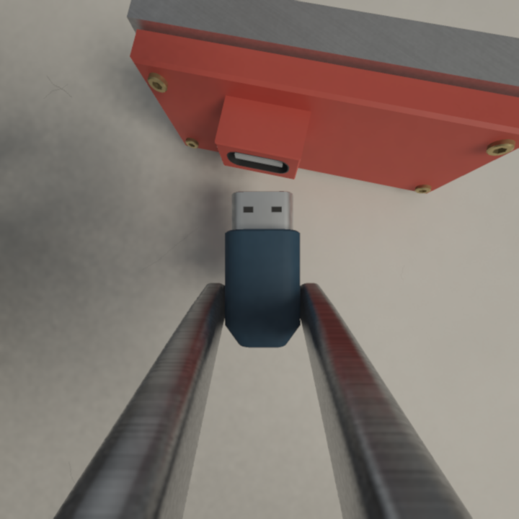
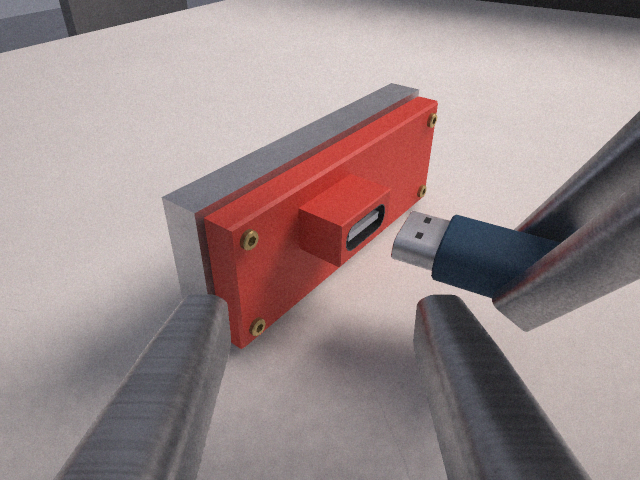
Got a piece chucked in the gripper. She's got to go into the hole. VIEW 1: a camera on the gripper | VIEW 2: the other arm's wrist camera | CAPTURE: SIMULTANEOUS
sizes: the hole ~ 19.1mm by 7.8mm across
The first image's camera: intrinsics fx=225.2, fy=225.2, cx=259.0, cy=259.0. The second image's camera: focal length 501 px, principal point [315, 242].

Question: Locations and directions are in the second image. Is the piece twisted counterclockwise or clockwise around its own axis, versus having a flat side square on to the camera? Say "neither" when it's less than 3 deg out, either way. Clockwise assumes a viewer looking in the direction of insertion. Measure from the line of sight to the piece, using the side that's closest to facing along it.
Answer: counterclockwise

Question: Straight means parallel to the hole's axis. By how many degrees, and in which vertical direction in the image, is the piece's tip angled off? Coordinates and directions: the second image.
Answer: 5.6° down

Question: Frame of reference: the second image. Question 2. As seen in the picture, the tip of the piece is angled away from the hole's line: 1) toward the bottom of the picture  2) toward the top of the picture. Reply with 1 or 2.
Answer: 1

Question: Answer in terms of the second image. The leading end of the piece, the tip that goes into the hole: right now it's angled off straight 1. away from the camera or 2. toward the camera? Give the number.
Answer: 2

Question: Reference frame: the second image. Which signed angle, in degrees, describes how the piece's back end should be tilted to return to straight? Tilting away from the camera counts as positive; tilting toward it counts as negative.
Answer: -11.3°

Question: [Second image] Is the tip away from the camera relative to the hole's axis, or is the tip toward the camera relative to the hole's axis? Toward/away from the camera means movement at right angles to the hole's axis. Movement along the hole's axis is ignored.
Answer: away
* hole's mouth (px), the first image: [258, 163]
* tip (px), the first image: [262, 194]
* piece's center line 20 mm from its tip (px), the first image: [262, 259]
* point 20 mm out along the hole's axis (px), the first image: [244, 224]
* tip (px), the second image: [402, 233]
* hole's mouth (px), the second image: [366, 227]
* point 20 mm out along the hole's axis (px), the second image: [430, 253]
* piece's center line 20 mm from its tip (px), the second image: [474, 254]
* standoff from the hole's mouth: 9.6 mm
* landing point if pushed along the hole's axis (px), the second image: [373, 221]
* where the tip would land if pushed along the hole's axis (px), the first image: [269, 165]
